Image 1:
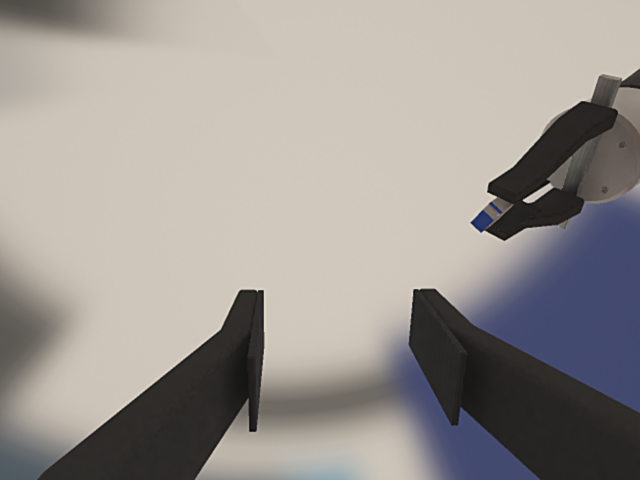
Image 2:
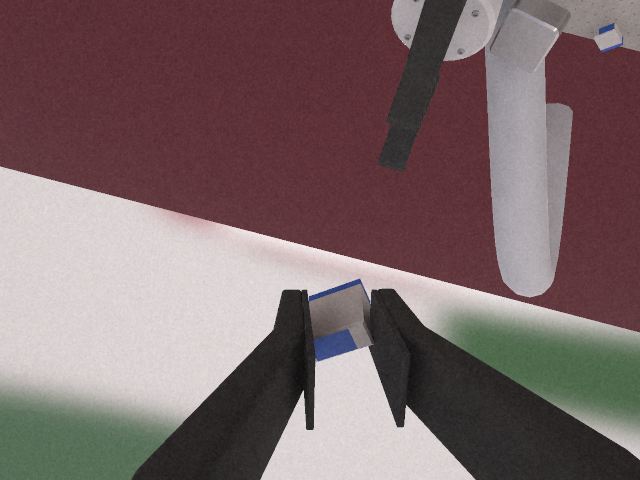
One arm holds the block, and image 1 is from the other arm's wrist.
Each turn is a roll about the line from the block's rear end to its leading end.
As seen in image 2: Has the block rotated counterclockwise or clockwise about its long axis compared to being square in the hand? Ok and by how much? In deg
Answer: counterclockwise, 25 degrees

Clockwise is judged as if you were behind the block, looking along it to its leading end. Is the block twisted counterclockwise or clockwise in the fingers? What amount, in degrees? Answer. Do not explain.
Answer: counterclockwise, 25 degrees
